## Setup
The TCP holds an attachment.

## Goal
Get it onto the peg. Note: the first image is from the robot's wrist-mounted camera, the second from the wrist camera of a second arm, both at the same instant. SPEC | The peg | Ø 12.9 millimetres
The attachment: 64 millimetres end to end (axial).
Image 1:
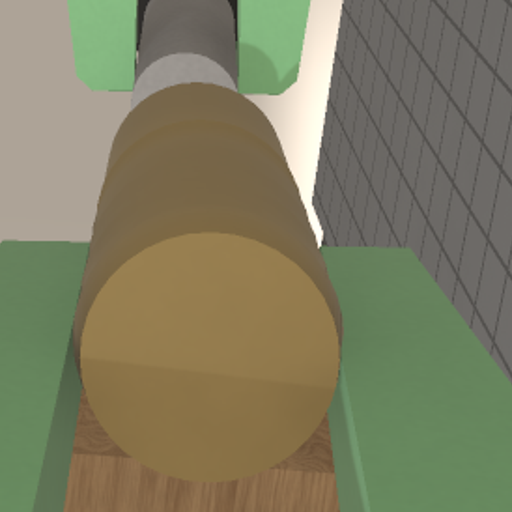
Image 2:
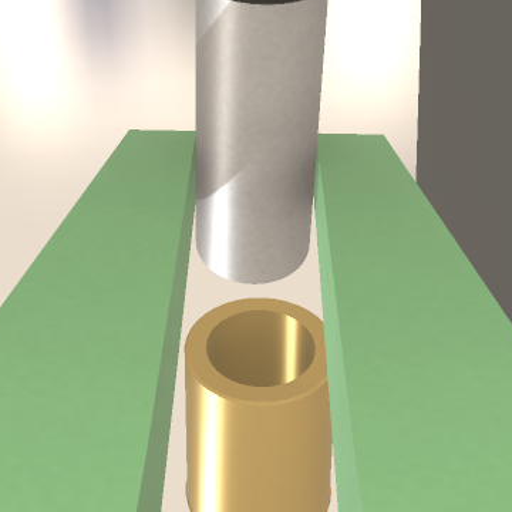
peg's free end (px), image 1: [185, 105]
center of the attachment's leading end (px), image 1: [196, 168]
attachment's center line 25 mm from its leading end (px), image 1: [200, 223]
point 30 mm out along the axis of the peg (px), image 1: [180, 194]
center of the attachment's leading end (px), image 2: [260, 346]
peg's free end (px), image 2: [252, 240]
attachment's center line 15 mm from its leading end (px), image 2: [259, 436]
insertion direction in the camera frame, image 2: [0.01, -0.82, -0.57]
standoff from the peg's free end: 19 mm
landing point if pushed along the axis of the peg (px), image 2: [265, 235]
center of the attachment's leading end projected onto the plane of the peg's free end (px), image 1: [197, 112]
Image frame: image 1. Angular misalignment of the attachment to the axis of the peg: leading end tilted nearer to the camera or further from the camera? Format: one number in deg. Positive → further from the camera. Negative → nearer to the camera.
8
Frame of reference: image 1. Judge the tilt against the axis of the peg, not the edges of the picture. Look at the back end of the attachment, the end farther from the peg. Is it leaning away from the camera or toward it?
Toward it
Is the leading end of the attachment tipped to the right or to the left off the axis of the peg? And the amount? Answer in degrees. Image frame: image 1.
1° left
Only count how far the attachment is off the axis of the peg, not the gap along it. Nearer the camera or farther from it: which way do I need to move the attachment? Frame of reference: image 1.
Nearer the camera.
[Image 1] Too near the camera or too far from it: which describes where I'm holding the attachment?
Too far from it.
